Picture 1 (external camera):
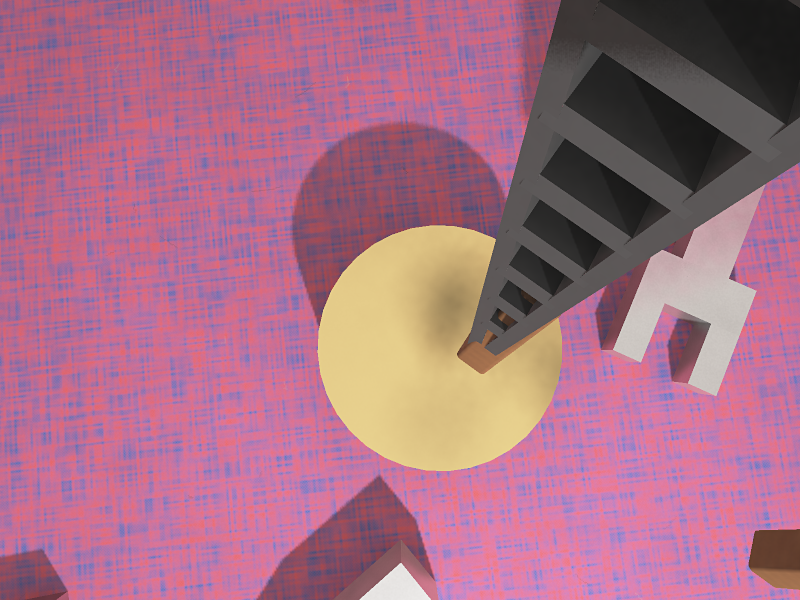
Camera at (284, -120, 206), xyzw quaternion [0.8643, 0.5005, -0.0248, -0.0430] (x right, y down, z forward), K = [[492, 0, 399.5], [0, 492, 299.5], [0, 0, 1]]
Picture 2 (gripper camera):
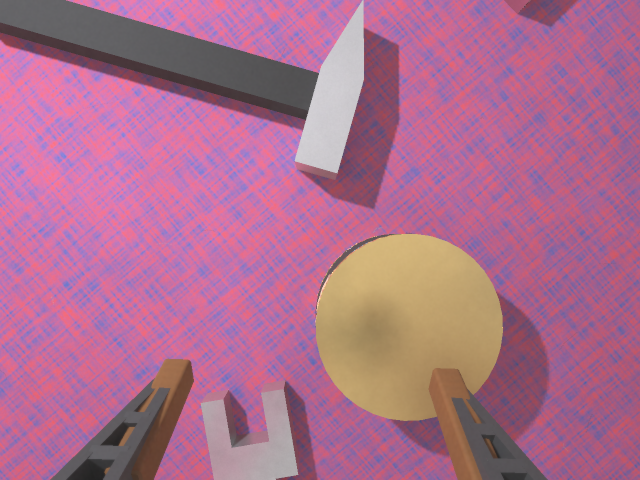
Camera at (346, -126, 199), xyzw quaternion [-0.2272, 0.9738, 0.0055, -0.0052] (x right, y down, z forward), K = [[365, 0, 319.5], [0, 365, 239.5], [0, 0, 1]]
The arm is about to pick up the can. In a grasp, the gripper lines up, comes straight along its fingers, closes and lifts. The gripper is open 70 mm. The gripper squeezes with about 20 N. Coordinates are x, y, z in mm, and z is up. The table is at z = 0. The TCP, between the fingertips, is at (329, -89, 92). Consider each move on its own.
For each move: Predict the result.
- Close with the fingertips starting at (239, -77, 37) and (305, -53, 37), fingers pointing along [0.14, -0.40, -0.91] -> The fingers miss it, and close on air.
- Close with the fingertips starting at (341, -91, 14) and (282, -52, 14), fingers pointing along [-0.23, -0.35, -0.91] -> A finger catches its edge, and pushes it aside.
